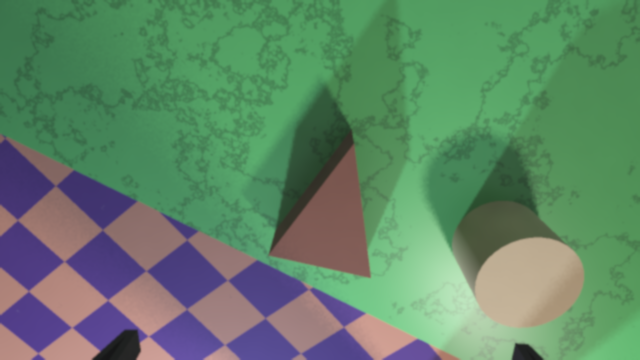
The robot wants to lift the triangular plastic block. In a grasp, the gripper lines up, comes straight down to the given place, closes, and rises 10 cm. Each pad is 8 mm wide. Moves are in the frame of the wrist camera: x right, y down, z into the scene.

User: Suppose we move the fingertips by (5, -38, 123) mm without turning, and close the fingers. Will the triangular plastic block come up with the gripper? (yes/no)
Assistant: no

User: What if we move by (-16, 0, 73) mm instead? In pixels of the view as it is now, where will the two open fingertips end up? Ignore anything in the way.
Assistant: (172, 279) and (402, 287)

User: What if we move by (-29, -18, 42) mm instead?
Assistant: (110, 249) and (384, 258)

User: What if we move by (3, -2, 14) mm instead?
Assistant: (167, 315) and (501, 327)
